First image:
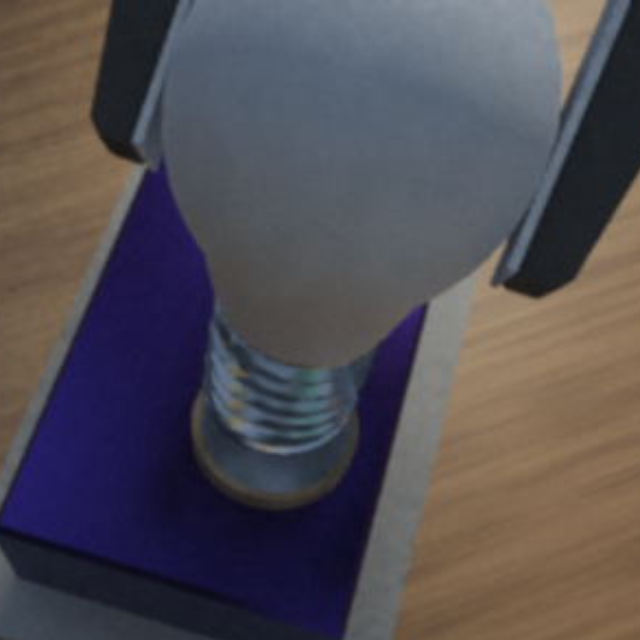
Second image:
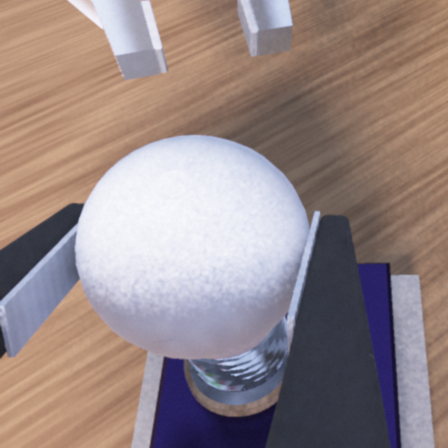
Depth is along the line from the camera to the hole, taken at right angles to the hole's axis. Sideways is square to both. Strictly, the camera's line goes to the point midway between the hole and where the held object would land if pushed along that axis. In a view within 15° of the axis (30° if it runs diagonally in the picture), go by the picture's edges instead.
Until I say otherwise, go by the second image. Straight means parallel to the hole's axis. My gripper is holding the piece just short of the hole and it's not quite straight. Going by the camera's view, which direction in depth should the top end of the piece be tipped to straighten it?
Away from the camera
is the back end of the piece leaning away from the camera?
no
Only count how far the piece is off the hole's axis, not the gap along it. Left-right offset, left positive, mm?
-0.6 mm
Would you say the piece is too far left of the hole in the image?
No
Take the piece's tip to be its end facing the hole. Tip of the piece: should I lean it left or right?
Left.
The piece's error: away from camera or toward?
Toward the camera.
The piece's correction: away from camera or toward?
Away from the camera.
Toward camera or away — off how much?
1.0 mm toward the camera.
